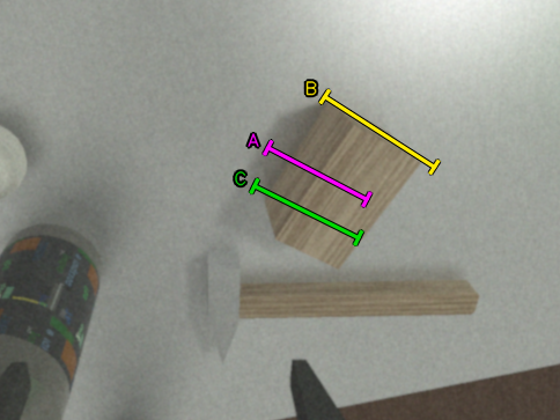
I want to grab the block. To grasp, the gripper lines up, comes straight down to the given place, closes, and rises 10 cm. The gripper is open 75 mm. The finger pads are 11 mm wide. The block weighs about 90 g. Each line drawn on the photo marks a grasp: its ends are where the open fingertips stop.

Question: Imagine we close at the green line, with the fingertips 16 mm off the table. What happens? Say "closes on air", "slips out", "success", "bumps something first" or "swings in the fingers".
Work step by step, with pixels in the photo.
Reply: Open fingertips: (254, 186) and (358, 237)
Way in: clear.
The fingers overlap it by 33 mm from their tips.
Width at the pads: 41 mm
Once gripped, the pads press on it head-on.
Weight: about 90 g
Center of mass: (334, 183), 25 mm horizontally from the middle of where it's gripped
The pads can hold that.
Answer: success
